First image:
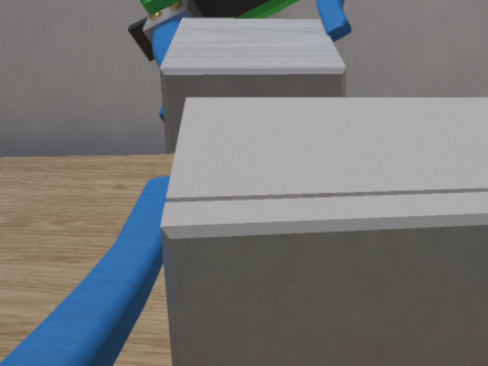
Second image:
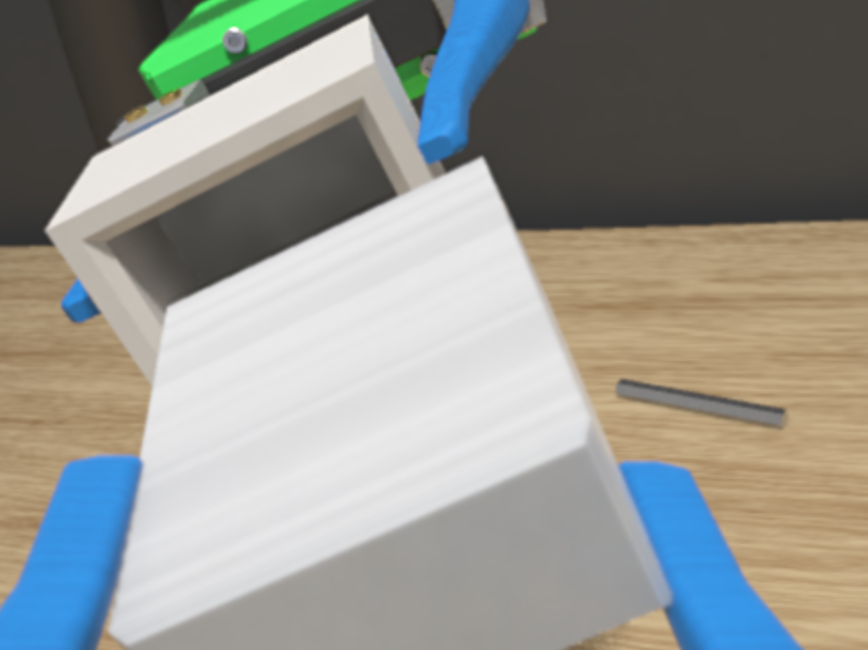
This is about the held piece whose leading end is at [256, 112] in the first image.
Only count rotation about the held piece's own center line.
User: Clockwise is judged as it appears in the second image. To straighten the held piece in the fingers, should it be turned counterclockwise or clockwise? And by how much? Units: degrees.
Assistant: 28° clockwise

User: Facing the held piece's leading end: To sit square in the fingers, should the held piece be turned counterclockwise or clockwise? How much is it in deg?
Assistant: 28° counterclockwise

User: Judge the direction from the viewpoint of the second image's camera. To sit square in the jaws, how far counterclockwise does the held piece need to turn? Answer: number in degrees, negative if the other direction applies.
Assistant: -28
